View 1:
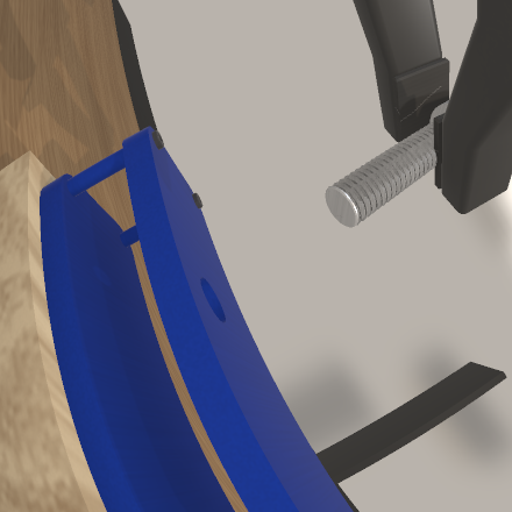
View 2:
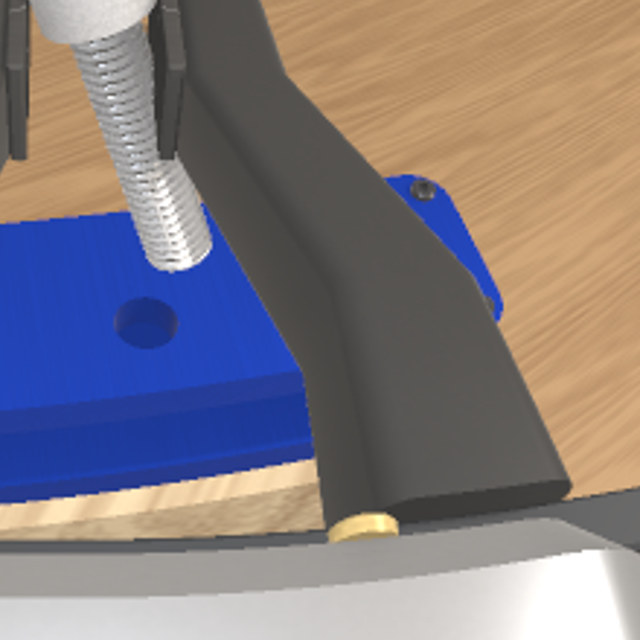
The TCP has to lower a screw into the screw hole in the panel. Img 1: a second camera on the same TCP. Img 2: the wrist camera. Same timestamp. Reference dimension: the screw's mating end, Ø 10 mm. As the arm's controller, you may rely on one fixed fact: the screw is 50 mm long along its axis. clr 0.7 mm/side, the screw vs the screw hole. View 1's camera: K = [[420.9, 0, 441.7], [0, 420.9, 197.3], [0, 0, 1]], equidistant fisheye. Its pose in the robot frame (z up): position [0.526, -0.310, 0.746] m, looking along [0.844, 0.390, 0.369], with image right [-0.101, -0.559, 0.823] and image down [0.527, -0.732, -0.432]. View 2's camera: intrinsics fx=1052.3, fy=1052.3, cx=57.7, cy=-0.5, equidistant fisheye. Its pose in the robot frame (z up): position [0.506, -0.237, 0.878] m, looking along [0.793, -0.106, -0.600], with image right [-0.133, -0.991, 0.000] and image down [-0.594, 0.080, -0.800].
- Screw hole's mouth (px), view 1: (213, 300)
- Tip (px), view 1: (340, 208)
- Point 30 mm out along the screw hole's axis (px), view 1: (327, 240)
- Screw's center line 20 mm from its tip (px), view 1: (402, 165)
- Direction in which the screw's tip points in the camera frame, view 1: [-0.59, 0.49, -0.65]
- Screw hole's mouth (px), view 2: (146, 322)
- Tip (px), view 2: (180, 250)
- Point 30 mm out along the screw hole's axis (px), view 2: (157, 211)
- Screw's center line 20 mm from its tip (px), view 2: (143, 141)
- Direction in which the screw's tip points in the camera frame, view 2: [0.31, 0.86, 0.41]
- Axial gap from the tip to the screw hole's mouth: 34 mm
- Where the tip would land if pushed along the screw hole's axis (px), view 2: (162, 376)
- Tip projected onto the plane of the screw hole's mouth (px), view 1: (192, 283)
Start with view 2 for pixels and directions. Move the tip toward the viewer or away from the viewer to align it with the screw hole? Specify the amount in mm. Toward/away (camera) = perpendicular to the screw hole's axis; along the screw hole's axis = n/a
11 mm away
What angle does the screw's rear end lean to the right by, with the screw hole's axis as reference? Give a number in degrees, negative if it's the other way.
-20
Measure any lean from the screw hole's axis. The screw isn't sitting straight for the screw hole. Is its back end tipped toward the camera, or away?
Away
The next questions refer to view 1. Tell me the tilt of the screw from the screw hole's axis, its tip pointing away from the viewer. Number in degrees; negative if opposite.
-20
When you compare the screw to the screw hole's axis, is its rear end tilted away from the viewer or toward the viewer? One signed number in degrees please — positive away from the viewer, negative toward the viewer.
20
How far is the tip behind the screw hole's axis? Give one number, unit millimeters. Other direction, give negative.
-11
